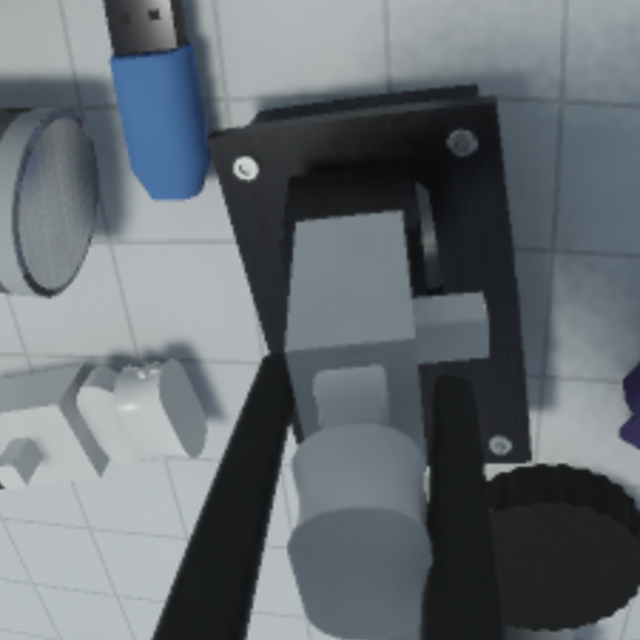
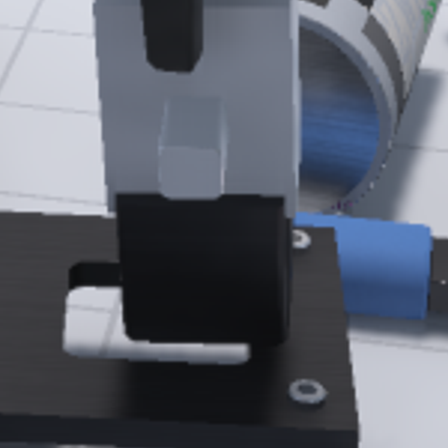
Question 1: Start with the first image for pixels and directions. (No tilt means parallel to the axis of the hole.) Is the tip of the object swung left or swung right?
It's swung left.
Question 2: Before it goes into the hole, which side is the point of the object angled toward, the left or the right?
It's angled toward the left.
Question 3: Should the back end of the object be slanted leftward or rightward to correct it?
It should be slanted leftward.
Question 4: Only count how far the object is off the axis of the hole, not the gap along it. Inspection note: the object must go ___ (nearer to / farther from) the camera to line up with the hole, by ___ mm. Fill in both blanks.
Farther from, 5.2 mm
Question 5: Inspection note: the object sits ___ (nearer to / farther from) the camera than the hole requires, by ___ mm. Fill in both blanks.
Nearer to, 5.2 mm
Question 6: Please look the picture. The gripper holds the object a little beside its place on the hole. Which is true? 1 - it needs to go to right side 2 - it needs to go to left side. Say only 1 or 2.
1
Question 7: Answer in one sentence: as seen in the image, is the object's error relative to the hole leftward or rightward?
Its error is leftward.
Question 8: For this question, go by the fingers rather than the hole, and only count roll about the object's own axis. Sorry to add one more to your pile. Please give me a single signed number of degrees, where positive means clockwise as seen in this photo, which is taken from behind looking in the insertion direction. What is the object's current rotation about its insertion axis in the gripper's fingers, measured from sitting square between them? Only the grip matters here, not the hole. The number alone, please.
-12
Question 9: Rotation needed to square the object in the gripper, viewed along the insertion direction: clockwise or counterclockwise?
Clockwise
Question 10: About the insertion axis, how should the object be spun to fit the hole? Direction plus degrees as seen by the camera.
CCW 5°
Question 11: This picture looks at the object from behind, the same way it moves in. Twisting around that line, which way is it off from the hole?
Clockwise.
